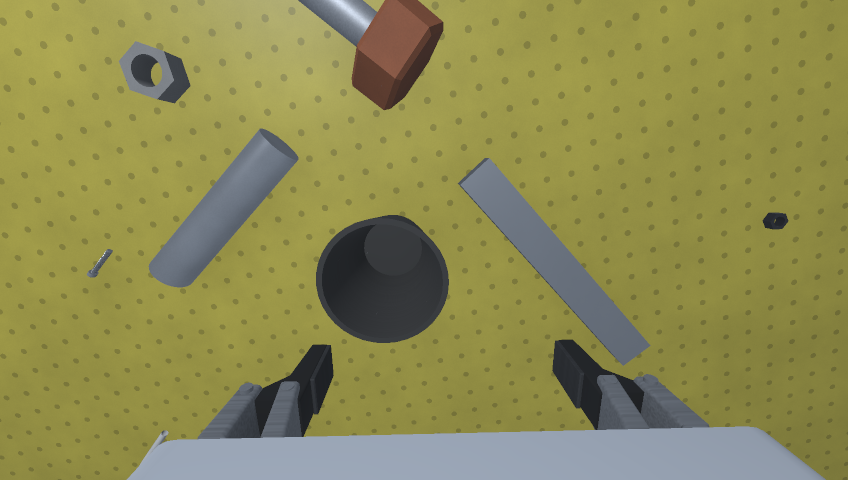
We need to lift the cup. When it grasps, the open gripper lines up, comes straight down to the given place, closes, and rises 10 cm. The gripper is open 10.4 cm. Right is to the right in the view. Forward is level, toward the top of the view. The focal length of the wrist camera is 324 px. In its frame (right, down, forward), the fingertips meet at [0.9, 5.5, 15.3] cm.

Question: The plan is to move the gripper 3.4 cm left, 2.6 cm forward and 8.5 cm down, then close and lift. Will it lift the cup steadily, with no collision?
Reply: Yes

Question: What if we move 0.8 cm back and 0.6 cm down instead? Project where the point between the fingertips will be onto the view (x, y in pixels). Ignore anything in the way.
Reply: [442, 363]

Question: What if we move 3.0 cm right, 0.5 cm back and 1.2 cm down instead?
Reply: [500, 351]

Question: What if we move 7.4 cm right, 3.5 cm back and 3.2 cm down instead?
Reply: [562, 377]

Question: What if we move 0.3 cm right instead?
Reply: [449, 357]
